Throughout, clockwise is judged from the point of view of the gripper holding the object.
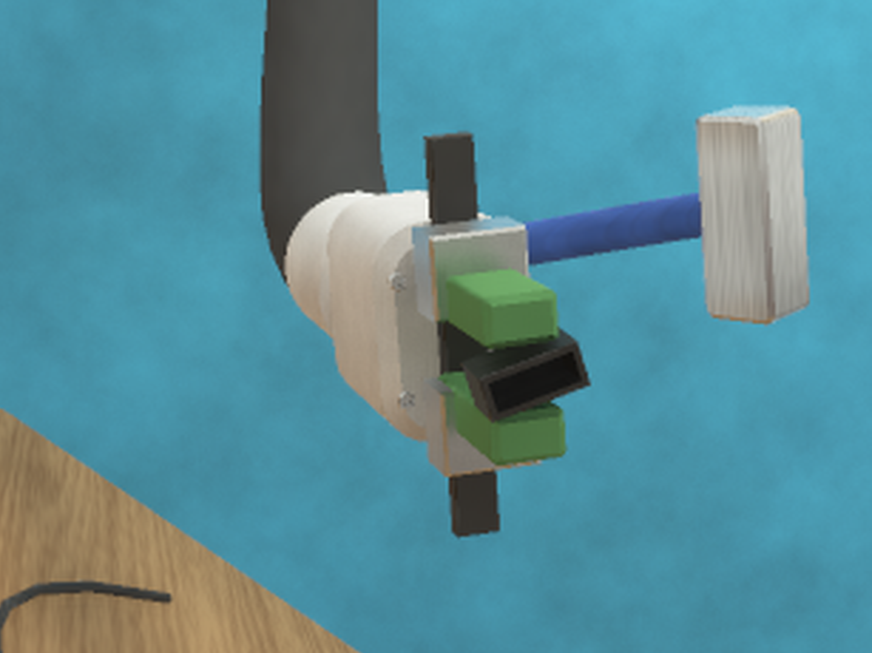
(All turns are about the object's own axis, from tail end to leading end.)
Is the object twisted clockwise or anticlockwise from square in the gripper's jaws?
Clockwise
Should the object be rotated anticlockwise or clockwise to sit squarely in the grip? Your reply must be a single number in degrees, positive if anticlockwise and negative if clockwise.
14
